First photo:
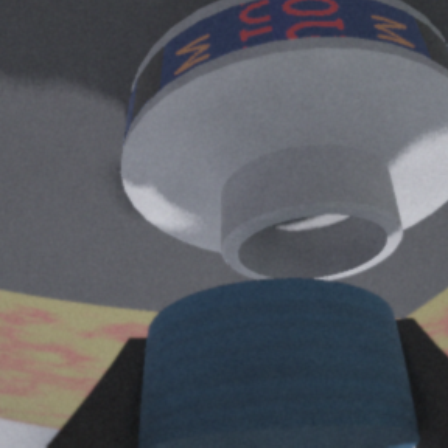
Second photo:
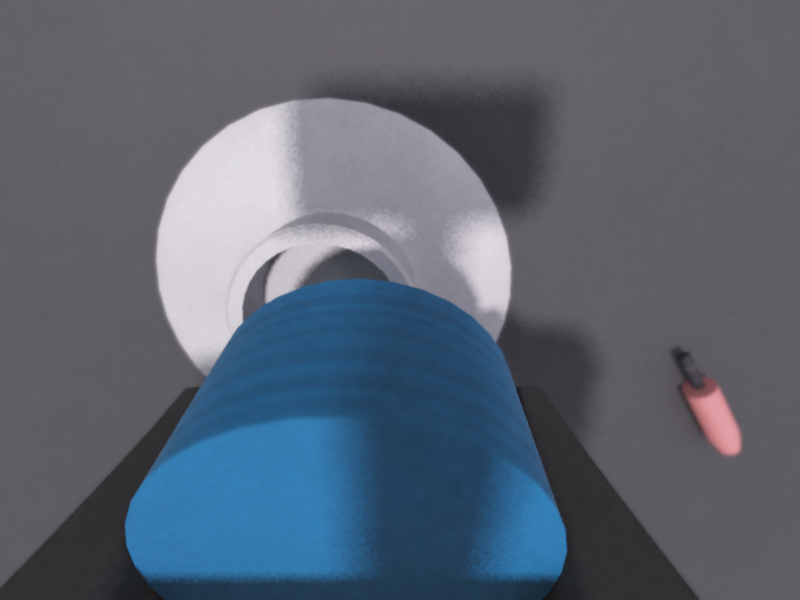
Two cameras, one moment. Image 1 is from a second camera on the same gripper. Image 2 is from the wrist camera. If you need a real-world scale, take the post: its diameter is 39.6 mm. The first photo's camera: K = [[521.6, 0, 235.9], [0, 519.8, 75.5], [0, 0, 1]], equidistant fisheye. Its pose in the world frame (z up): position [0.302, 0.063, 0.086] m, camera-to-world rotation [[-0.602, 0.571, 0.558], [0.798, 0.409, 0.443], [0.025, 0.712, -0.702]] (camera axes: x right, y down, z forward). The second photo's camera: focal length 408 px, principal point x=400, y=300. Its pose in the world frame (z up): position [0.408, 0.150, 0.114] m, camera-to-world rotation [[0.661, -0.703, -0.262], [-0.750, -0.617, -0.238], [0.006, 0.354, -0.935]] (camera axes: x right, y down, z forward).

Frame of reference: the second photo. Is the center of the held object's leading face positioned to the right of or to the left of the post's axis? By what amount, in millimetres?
Right, 11.1 mm
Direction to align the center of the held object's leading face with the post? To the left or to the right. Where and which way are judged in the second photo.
Left
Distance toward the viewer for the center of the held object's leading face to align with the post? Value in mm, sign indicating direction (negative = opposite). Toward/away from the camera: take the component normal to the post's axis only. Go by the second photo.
2.7
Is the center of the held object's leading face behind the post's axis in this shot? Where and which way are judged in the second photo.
Yes
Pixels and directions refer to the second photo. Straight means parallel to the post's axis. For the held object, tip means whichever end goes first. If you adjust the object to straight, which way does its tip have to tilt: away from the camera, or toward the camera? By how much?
Away from the camera, 9 degrees
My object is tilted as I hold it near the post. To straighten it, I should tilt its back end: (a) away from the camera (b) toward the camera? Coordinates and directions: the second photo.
b
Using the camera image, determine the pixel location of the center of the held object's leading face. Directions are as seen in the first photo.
x=272, y=340
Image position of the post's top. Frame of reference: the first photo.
x=313, y=251
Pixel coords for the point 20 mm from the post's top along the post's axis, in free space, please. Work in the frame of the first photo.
x=322, y=338
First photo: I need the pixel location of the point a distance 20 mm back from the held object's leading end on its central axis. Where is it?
x=278, y=439
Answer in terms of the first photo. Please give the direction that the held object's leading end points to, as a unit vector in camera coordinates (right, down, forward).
[-0.02, -0.58, 0.81]
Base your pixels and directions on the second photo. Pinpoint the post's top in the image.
x=323, y=321
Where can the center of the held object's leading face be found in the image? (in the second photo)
x=365, y=406
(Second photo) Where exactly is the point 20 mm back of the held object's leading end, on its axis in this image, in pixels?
x=353, y=531
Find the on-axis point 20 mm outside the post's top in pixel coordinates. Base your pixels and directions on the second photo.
x=301, y=373
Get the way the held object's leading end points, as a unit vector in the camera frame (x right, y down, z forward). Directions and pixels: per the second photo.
[0.00, -0.51, 0.86]
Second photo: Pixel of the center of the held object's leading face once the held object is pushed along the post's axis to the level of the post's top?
x=373, y=346
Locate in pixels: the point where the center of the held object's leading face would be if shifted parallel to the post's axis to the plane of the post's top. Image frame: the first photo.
x=266, y=243
